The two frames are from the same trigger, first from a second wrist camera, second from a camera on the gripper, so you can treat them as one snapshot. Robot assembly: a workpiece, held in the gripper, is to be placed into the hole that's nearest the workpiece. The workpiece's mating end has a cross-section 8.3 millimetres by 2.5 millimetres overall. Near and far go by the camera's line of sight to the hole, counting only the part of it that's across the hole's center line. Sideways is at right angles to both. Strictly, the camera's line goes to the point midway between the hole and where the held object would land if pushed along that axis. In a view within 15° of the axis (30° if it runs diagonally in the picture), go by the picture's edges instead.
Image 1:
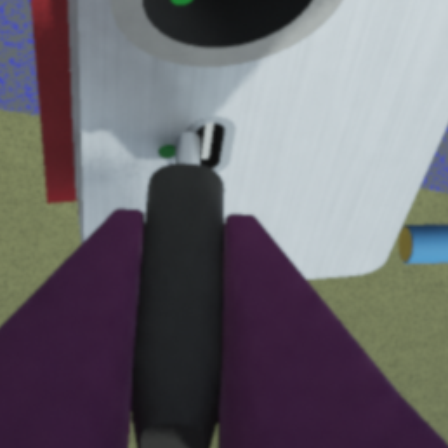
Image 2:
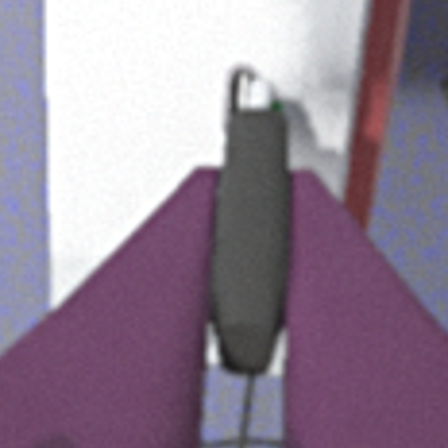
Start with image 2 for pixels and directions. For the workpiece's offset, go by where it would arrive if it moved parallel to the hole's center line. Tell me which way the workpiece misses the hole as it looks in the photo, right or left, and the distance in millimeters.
Right, 2 millimeters
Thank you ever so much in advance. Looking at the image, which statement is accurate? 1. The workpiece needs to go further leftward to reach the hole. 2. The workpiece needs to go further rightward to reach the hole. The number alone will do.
1
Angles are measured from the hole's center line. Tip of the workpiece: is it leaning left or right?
Left.
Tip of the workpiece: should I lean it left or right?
Right.
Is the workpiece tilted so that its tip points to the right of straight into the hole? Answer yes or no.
no
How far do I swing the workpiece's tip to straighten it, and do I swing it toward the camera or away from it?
13°, away from the camera
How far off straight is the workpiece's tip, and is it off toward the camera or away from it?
13°, toward the camera
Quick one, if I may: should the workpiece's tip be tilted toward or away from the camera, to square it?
Away
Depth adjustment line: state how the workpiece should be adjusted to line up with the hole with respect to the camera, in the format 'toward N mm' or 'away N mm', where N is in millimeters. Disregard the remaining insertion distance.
away 1 mm
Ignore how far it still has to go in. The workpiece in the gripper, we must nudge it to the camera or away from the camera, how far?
Away from the camera, 1 mm.
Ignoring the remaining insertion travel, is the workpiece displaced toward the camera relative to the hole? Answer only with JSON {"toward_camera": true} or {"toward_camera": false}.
{"toward_camera": true}
